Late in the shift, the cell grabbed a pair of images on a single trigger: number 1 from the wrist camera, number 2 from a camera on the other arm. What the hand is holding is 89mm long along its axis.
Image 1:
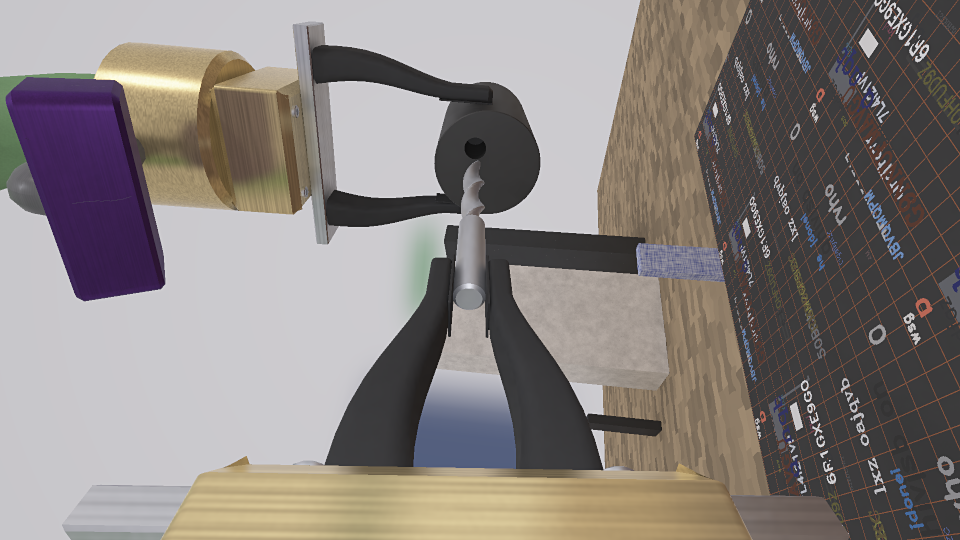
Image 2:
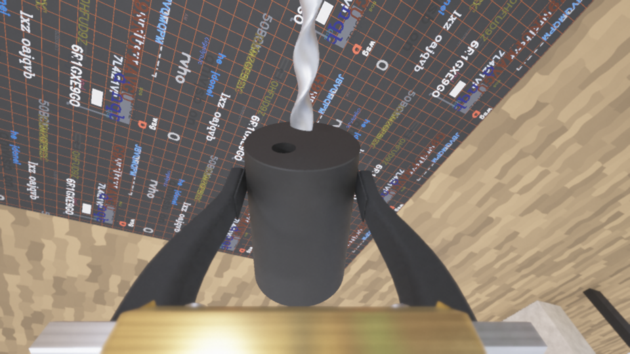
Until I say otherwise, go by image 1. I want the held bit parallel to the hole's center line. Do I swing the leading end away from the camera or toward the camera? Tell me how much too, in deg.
away, 3°

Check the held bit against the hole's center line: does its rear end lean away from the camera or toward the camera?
away
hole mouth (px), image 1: x=475, y=148

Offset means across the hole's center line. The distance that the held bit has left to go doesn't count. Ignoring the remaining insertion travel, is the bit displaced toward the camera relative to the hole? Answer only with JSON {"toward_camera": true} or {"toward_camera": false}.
{"toward_camera": false}
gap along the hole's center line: 8.2 mm
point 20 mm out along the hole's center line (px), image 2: x=283, y=95
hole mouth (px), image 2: x=283, y=147
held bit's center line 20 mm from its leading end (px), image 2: x=305, y=71
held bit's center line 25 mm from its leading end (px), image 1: x=473, y=194
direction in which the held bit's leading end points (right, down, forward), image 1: [0.01, -0.56, 0.83]
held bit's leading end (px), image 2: x=301, y=127
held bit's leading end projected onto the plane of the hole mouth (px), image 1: x=474, y=163
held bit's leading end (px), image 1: x=474, y=169
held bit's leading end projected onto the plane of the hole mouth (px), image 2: x=300, y=148
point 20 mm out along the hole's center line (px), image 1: x=475, y=163
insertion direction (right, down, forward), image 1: [0.00, -0.51, 0.86]
